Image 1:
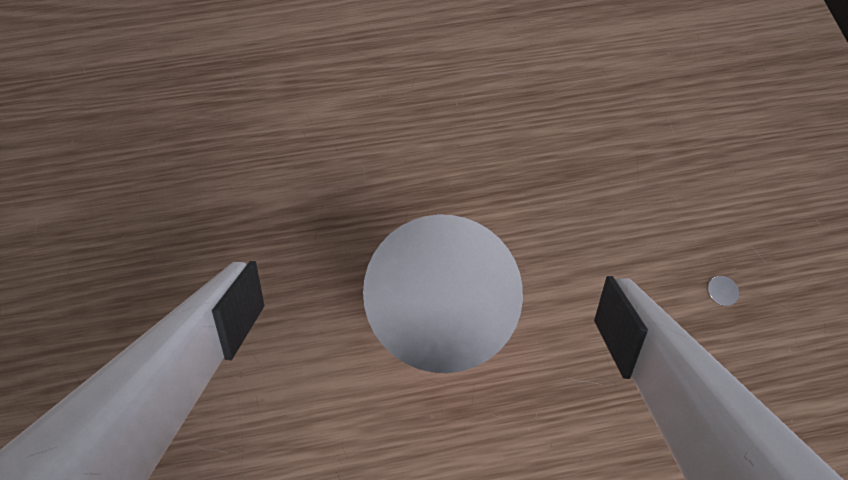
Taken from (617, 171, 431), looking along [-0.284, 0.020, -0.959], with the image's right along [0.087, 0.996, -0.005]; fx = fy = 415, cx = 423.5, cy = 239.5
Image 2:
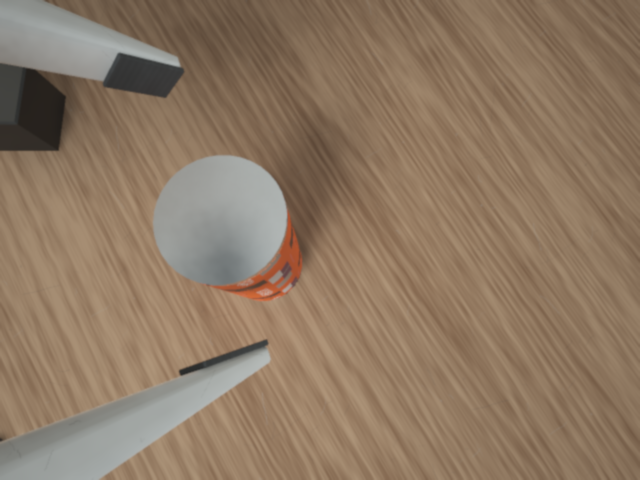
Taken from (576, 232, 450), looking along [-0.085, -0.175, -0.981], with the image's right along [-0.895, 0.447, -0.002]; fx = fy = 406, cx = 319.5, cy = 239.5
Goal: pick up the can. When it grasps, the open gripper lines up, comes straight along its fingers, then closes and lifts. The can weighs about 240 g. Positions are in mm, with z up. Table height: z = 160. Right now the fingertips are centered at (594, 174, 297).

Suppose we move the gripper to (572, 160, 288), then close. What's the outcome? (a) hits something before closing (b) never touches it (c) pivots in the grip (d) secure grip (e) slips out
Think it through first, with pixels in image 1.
Open fingertips: (234, 230) and (539, 242)
Their height above the table: 128 mm
Way in: clear.
The fingers overlap it by 17 mm from their tips.
Width at the pads: 52 mm
Once gripped, the pads press on it about 10° from head-on.
Weight: about 240 g
Center of mass: (437, 313)
The pads can hold that.
Answer: d

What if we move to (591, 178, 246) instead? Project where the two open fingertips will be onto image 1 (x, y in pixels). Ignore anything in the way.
(315, 295) and (561, 306)

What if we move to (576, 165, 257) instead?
(276, 260) and (533, 271)

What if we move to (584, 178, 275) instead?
(294, 266) and (581, 279)

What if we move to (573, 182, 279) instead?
(302, 235) and (591, 247)

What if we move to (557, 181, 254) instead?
(315, 217) and (560, 227)

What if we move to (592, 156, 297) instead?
(205, 281) and (542, 296)

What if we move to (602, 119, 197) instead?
(229, 338) and (430, 347)

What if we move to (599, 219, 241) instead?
(408, 307) and (651, 318)
